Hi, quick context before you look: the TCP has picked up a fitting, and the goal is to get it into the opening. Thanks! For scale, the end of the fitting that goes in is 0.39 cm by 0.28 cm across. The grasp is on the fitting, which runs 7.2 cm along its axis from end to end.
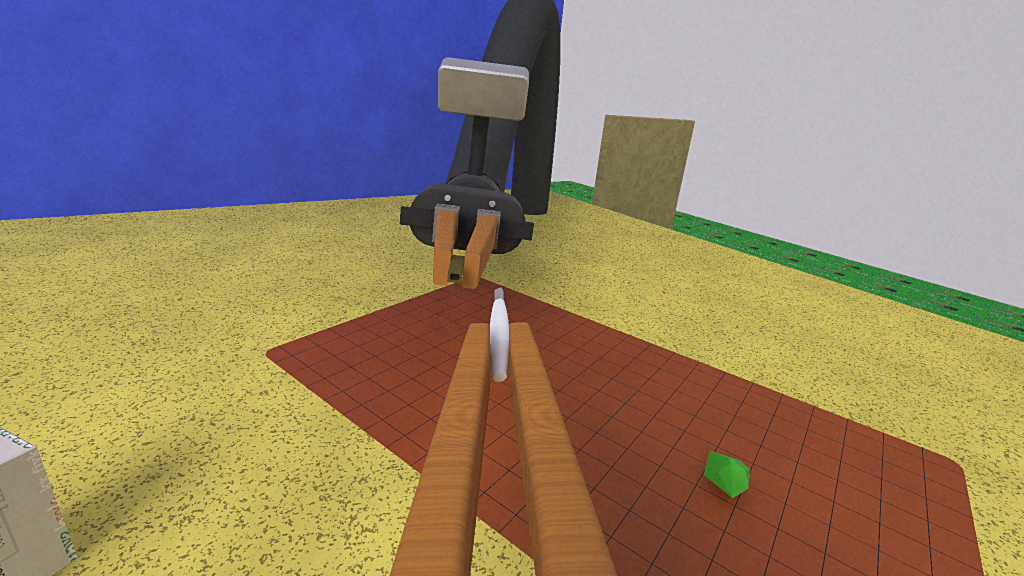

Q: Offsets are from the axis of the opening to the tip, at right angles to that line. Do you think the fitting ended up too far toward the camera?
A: No
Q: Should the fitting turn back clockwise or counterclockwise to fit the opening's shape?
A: clockwise
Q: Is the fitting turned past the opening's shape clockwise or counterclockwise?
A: counterclockwise
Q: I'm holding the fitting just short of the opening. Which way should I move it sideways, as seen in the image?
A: Left.
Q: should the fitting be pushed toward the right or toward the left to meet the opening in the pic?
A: toward the left
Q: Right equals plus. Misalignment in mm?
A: 22.0 mm
